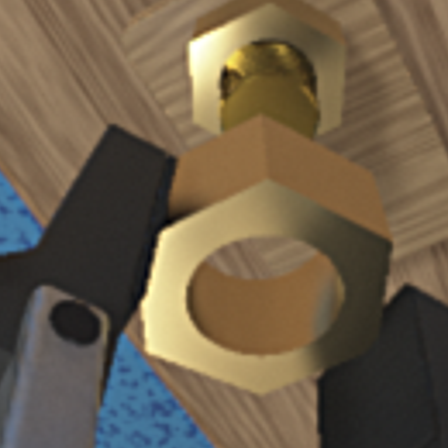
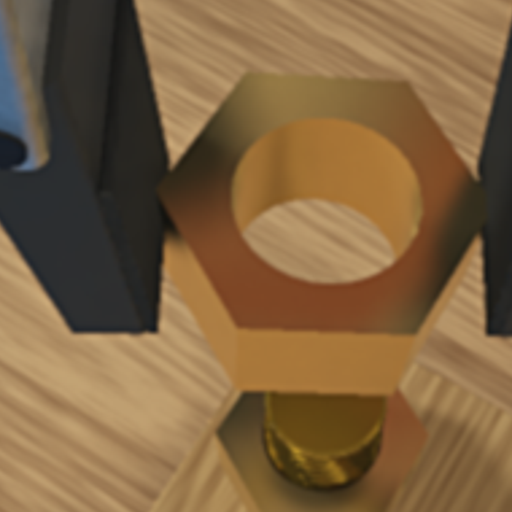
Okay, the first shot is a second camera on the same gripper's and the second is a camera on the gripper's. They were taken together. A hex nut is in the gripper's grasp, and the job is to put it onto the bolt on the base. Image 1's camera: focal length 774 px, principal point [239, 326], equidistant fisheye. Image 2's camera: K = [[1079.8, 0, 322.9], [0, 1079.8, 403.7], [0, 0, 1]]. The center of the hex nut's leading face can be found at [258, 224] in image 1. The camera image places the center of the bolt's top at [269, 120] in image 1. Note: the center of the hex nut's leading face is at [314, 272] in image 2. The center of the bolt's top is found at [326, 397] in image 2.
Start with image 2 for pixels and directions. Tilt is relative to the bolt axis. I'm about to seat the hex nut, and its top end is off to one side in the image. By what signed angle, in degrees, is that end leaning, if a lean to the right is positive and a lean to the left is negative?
3°
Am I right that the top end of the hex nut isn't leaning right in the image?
No
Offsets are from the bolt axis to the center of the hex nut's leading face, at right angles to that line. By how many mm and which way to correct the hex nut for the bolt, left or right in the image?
3.1 mm right
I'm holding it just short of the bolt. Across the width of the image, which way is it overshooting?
To the left.
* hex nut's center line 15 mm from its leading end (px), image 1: [263, 289]
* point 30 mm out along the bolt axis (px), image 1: [272, 201]
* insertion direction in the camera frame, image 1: [0.02, -0.66, 0.75]
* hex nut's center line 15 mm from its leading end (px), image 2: [325, 207]
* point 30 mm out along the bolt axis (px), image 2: [336, 313]
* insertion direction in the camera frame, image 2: [-0.04, 0.36, 0.93]
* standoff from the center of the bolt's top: 40.0 mm
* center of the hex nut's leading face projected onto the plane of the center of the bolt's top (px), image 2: [306, 392]
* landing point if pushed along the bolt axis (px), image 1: [257, 109]
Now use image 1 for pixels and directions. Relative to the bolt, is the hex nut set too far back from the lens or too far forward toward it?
Too far forward toward the lens, 2.3 mm.
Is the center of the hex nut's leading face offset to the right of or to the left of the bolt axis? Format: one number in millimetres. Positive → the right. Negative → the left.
-2.2
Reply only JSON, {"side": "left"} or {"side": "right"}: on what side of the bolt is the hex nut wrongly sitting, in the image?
{"side": "left"}
